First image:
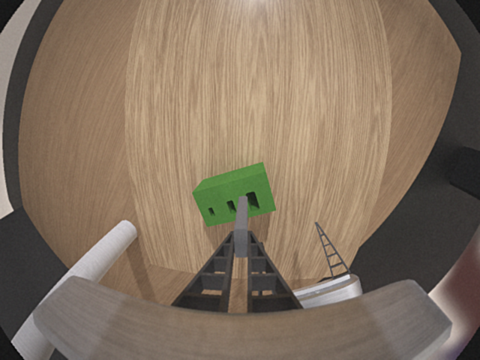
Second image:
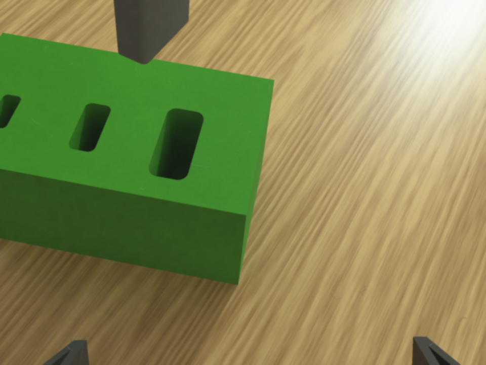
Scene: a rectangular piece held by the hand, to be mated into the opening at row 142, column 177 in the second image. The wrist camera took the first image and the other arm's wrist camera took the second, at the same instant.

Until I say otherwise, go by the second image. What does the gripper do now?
Swing the rectangular piece's rear end 5° to the left and 4° toward the viewer, pivoting on its leading end. Roll it 16° anticlockwise, as seen from its rear end. Move the rectangular piece 2.9 mm to the right and 12.5 mm toward the viewer. Then push it straight in.
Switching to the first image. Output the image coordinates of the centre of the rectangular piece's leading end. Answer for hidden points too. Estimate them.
(243, 206)
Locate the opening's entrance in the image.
(252, 201)
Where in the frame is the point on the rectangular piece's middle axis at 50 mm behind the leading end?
(241, 230)
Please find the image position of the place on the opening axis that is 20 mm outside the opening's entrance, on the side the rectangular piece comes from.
(252, 209)
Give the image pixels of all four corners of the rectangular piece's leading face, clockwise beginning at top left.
(238, 196), (247, 196), (247, 216), (239, 217)
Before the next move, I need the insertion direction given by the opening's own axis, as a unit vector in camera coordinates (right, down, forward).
[0.07, -0.31, 0.95]
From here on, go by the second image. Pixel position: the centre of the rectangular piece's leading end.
(154, 35)
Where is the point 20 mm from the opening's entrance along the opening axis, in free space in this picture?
(172, 97)
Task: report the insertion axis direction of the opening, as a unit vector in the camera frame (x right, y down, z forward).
[-0.05, 0.53, 0.85]
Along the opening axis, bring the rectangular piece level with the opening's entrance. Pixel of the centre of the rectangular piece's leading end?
(163, 110)
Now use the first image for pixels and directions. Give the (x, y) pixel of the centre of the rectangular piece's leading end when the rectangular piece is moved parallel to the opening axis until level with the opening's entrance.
(244, 195)
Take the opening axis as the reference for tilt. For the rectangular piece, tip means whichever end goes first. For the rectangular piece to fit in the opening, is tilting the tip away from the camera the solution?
No
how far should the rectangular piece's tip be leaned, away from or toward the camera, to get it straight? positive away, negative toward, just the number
-6°
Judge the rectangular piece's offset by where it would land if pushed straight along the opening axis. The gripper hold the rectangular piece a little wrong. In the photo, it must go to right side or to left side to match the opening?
Right side
